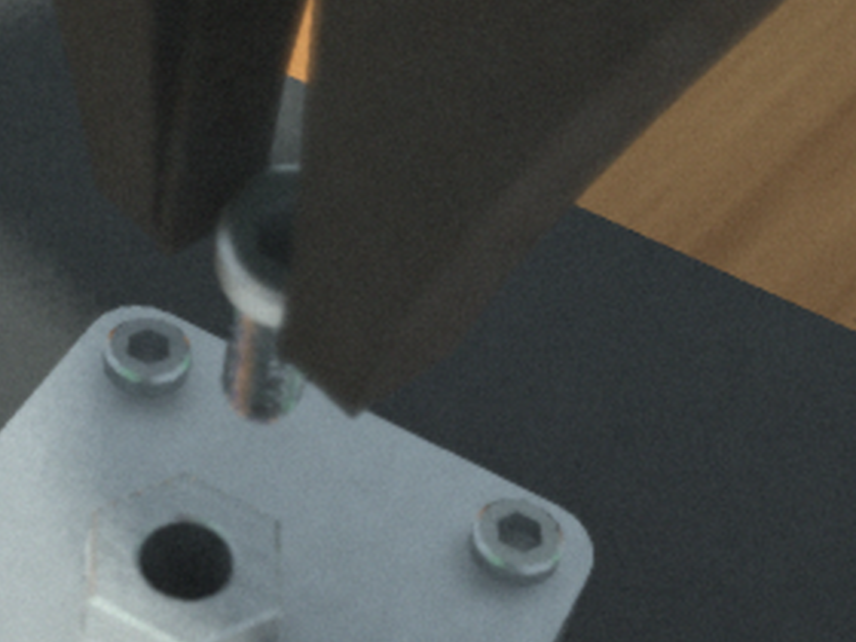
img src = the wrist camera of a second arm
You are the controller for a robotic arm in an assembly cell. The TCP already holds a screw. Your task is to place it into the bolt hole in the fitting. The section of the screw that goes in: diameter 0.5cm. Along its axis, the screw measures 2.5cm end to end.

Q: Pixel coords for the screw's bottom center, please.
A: (261, 385)
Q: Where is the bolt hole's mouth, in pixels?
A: (186, 557)
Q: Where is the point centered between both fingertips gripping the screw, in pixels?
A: (266, 278)
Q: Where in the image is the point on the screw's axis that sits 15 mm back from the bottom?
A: (280, 302)
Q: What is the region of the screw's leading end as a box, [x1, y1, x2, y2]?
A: [222, 348, 300, 424]
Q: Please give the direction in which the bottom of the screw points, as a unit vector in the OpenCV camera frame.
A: [-0.05, 0.37, 0.93]
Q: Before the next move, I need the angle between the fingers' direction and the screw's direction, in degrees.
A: 23.3
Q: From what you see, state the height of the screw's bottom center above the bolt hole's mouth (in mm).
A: 16
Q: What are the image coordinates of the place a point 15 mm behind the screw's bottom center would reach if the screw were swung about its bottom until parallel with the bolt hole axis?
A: (296, 211)
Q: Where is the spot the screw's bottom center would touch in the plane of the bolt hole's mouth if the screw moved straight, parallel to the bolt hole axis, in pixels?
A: (230, 542)
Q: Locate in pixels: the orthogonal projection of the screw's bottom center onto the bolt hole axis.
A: (214, 400)
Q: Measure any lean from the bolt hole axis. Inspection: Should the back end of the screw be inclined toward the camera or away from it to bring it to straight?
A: The back end should be inclined 23.2° away from the camera.
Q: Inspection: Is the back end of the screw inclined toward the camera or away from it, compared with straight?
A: The back end is inclined 23.2° toward the camera.
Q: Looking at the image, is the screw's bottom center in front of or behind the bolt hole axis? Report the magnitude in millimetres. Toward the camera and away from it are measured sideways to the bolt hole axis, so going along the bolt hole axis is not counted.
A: 2 mm behind
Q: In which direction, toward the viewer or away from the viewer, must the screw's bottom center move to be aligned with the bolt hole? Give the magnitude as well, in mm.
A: 2 mm toward
